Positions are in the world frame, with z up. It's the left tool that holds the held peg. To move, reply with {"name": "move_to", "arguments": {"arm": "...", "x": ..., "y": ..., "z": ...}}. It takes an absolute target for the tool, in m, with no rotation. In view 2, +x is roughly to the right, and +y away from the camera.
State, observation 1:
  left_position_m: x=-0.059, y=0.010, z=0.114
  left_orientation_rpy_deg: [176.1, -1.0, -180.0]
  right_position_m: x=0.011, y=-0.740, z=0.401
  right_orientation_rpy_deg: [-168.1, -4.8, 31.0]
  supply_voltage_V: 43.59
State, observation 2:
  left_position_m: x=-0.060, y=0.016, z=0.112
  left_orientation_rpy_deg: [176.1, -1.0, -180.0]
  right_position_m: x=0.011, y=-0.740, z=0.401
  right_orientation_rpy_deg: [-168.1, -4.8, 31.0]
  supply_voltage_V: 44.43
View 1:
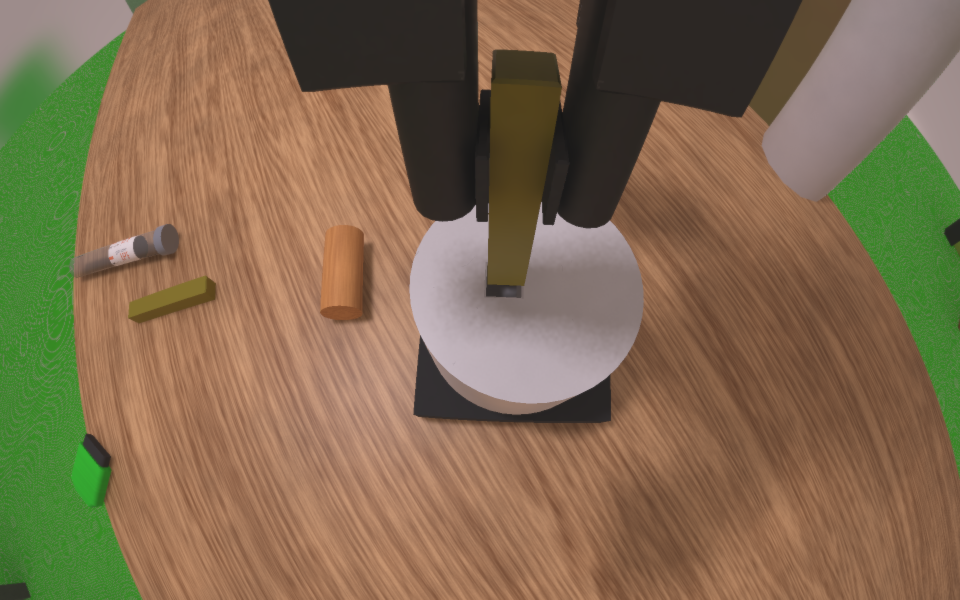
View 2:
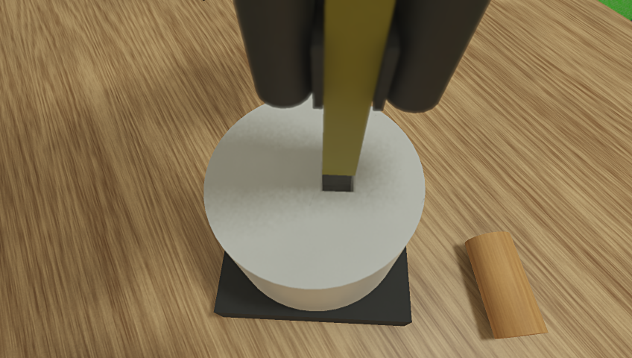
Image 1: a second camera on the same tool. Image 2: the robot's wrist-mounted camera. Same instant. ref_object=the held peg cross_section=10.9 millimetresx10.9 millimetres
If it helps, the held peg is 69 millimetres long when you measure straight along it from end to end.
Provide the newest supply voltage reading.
44.43 V
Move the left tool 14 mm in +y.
{"name": "move_to", "arguments": {"arm": "left", "x": -0.060, "y": 0.030, "z": 0.112}}
